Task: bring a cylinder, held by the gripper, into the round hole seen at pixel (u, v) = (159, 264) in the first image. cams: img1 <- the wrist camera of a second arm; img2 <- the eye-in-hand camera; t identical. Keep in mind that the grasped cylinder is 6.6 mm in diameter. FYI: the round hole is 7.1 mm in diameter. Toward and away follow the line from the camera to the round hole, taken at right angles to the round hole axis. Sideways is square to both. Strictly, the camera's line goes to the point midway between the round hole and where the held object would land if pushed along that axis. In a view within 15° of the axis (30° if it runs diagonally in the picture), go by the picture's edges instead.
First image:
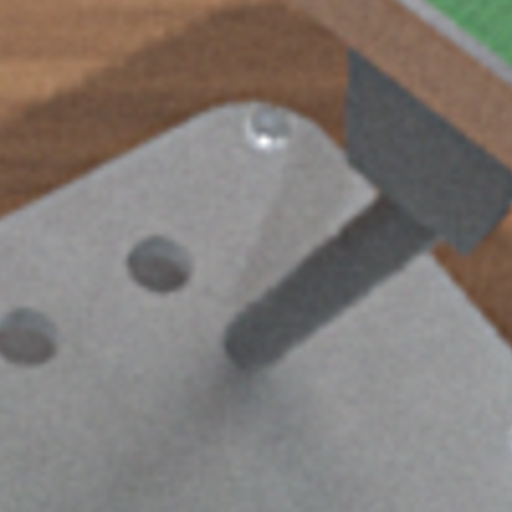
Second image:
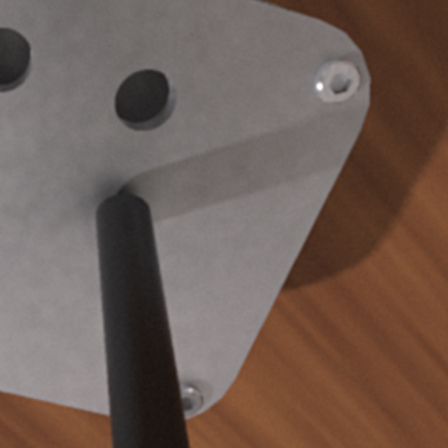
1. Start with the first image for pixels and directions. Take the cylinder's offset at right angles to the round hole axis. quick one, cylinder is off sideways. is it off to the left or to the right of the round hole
to the right

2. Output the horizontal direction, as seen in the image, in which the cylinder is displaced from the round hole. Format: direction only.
right

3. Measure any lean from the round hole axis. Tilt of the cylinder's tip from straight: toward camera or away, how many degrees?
Away, 9°

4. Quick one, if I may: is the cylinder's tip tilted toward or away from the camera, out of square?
Away

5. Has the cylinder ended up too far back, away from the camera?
No

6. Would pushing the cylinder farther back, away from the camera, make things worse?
No

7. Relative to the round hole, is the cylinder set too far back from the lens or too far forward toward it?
Too far forward toward the lens, 6.4 mm.

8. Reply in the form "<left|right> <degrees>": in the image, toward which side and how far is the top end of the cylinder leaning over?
right 12
